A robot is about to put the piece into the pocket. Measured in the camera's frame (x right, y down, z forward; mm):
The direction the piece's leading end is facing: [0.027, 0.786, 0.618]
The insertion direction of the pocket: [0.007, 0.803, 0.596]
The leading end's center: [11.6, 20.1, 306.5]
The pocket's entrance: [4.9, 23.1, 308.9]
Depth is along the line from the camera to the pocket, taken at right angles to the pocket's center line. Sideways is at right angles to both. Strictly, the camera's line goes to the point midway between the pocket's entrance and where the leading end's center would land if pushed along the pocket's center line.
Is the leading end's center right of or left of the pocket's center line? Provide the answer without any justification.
Right
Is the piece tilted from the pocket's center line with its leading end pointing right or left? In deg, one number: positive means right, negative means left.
1
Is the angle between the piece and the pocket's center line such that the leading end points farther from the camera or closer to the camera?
Farther
